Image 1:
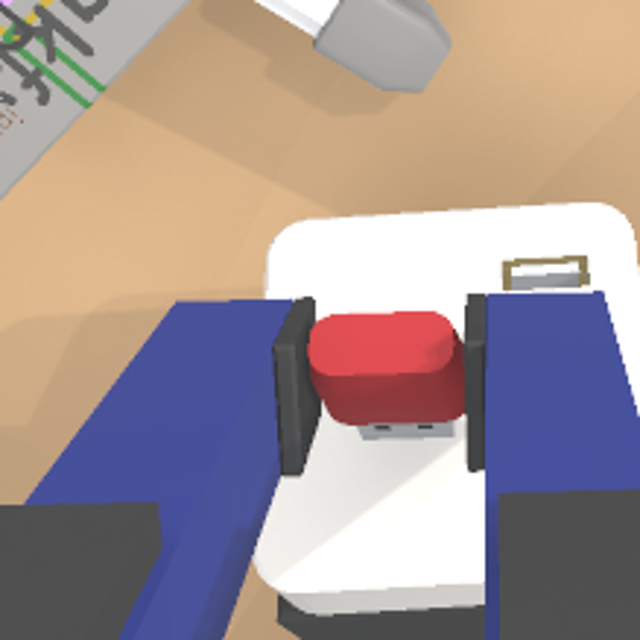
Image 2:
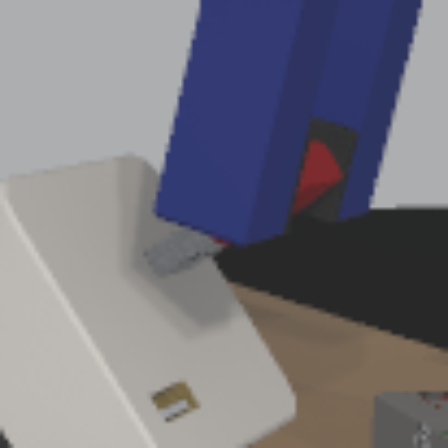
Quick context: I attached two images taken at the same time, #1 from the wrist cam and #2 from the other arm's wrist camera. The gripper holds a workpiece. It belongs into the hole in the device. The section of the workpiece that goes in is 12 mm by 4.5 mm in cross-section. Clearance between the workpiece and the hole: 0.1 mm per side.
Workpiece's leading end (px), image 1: (408, 421)
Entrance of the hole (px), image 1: (545, 273)
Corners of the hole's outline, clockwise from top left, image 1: (500, 259), (587, 254), (590, 286), (502, 291)
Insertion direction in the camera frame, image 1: [0.03, 0.49, 0.87]
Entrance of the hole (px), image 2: (175, 401)
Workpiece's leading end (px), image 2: (166, 261)
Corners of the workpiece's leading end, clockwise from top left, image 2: (142, 253), (175, 245), (190, 270), (157, 278)
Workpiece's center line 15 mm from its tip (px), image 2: (240, 212)
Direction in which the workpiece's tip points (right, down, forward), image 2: [-0.81, 0.49, 0.31]
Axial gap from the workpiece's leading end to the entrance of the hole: 1.7 mm
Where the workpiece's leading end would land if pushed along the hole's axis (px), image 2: (158, 267)
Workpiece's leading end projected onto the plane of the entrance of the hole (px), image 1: (410, 425)

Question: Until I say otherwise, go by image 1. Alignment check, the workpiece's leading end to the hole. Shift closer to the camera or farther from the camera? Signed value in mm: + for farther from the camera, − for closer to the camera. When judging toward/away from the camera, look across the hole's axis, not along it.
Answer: 18.7

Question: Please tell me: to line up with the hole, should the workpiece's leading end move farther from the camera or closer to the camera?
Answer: Farther

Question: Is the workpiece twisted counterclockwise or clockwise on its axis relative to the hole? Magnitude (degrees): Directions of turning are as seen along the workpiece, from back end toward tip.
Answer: 2 degrees clockwise
